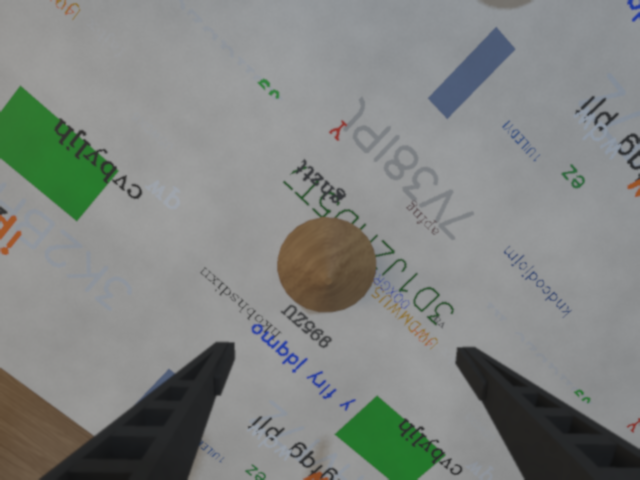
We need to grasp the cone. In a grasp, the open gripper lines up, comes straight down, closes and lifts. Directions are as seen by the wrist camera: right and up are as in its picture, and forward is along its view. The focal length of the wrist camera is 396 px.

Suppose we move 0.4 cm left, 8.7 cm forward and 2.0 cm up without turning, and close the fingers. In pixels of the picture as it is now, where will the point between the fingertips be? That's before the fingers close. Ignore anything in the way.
(325, 264)

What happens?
It slips out of the fingers as they lift.
